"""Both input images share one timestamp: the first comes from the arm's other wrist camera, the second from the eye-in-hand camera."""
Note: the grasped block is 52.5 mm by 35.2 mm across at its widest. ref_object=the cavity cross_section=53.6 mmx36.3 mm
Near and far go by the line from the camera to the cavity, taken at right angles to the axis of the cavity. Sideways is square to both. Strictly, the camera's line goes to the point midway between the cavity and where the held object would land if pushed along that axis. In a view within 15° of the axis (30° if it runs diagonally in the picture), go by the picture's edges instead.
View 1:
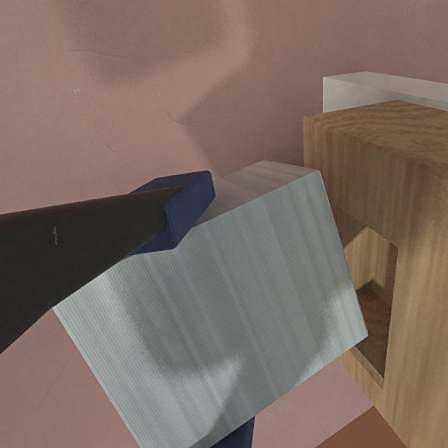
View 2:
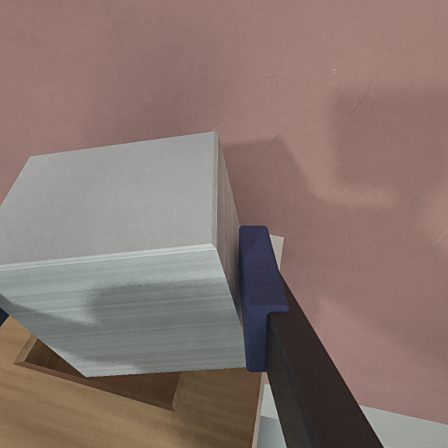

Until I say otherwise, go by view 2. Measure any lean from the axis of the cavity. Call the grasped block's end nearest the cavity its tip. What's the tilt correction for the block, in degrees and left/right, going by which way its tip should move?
8.7° left
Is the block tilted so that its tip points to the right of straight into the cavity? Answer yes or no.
yes
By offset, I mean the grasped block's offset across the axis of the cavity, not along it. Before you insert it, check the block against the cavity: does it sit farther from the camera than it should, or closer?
Closer
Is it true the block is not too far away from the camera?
Yes
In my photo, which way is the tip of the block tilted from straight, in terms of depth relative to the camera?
Toward the camera
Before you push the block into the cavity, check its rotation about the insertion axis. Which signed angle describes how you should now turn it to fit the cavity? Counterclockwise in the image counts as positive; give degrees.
-13.5°
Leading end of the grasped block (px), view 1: (314, 240)
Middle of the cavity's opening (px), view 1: (349, 288)
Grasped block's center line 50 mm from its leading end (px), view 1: (159, 325)
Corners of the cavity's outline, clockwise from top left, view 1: (320, 198), (392, 249), (379, 381), (320, 312)
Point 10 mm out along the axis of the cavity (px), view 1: (324, 298)
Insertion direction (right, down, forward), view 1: [0.88, -0.24, 0.41]
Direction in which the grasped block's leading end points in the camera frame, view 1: [0.84, -0.40, 0.35]
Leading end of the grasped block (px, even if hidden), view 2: (174, 314)
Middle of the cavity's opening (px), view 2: (118, 324)
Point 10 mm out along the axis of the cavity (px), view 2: (112, 312)
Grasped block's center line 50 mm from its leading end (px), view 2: (123, 226)
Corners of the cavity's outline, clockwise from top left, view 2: (77, 265), (202, 294), (171, 402), (21, 359)
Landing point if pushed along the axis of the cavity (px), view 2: (176, 328)
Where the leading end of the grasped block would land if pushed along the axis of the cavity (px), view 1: (344, 230)
